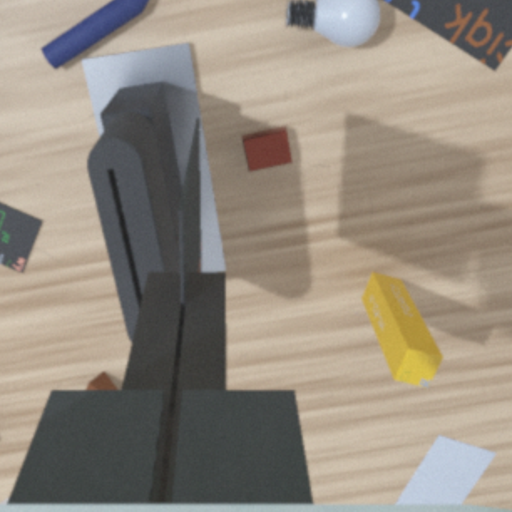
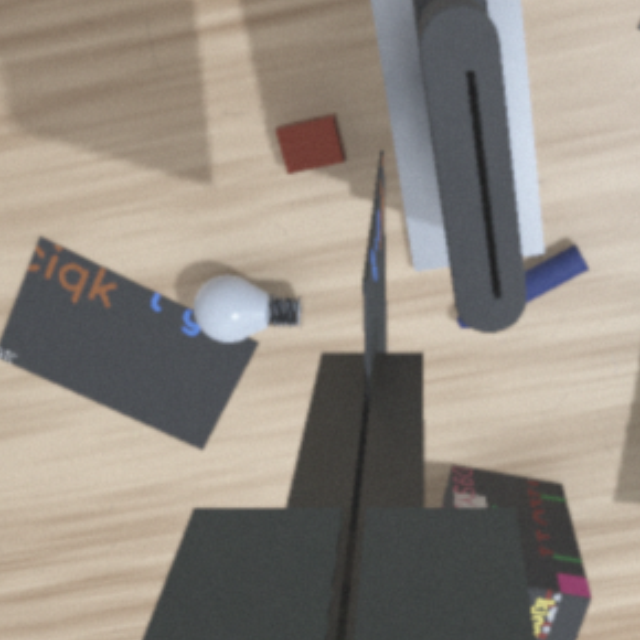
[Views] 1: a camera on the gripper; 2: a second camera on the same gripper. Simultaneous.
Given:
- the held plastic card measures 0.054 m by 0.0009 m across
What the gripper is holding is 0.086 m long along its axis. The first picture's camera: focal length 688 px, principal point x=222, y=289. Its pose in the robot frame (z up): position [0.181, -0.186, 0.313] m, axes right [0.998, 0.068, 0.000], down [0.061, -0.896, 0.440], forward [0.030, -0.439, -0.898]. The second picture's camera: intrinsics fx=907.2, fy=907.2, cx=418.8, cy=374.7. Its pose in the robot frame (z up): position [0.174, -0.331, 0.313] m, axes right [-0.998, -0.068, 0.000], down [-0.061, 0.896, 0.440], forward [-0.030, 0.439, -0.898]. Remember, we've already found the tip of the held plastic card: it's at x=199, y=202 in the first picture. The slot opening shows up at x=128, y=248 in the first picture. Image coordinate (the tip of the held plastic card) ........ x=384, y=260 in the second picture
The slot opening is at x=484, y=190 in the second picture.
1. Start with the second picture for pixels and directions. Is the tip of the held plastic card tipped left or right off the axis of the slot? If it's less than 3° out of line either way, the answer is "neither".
neither

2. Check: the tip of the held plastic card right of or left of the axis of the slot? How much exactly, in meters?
0.0249 m left

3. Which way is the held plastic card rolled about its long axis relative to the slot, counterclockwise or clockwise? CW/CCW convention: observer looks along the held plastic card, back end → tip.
clockwise

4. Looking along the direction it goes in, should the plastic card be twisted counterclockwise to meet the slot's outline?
Yes.

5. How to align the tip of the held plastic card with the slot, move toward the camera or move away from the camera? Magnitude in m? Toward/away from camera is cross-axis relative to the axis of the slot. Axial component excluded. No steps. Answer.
0.0156 m toward

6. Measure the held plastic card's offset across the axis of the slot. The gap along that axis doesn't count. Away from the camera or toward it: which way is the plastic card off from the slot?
away

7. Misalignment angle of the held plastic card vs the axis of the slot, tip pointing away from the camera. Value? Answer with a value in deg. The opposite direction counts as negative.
0

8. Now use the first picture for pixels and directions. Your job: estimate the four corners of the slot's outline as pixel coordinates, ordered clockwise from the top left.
x=107, y=171, x=113, y=170, x=147, y=319, x=141, y=319

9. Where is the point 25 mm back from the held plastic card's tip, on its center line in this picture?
x=196, y=229

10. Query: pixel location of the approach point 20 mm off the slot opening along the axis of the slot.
x=120, y=274

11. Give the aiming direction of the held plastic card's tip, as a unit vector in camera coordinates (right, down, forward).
[0.01, -0.43, 0.90]

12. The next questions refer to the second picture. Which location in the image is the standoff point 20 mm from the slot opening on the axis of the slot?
x=490, y=214

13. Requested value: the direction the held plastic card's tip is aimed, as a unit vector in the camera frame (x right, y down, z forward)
[-0.01, -0.45, 0.89]

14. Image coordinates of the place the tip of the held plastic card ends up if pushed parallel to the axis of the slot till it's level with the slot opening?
x=384, y=258

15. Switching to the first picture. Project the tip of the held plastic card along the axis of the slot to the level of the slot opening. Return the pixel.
x=199, y=200
